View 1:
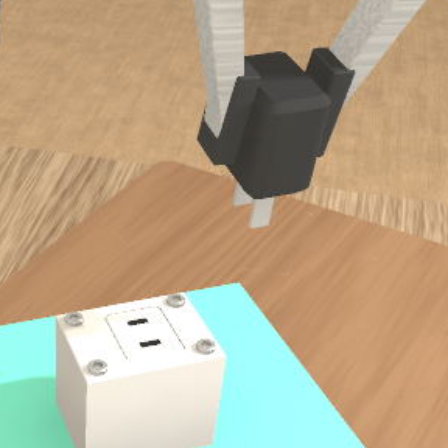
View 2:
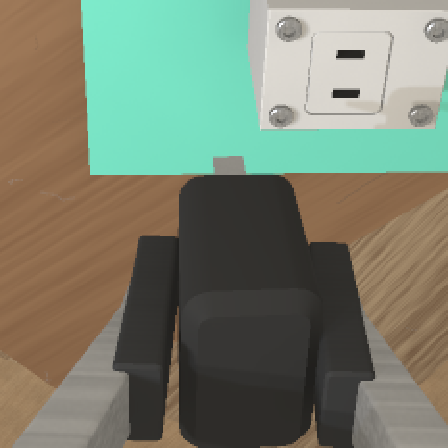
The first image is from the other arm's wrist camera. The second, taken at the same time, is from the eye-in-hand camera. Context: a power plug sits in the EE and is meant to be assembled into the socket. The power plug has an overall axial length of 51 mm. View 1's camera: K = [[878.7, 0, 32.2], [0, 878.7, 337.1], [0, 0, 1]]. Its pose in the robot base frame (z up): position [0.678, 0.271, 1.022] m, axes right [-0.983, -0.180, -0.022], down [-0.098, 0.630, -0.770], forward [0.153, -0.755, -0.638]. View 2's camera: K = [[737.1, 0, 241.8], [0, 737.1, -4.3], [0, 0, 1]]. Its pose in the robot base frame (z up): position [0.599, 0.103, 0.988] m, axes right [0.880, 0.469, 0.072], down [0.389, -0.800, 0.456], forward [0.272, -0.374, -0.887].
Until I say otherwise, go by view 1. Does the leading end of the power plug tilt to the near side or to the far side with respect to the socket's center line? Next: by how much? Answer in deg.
5.4° to the far side

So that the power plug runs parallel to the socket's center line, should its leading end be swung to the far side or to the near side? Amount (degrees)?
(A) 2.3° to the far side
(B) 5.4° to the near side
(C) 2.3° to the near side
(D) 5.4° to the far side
B

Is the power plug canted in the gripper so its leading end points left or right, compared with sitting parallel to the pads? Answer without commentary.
right

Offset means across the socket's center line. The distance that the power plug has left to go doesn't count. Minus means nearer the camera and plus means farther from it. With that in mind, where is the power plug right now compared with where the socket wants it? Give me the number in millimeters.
+16.1 mm

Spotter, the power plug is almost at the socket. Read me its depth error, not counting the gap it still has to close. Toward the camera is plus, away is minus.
-16.1 mm
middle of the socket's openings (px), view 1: (143, 332)
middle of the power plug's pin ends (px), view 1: (250, 215)
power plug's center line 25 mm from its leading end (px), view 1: (263, 151)
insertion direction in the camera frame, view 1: [0.02, 0.77, 0.64]
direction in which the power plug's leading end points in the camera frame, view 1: [0.01, 0.70, 0.71]
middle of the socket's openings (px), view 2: (348, 74)
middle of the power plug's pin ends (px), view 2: (227, 183)
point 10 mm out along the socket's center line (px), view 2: (356, 95)
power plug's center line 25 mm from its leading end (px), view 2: (236, 264)
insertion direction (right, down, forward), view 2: [-0.07, -0.46, 0.89]
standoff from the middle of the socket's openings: 42.5 mm
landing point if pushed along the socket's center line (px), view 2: (218, 74)
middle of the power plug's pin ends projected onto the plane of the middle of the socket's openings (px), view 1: (234, 314)
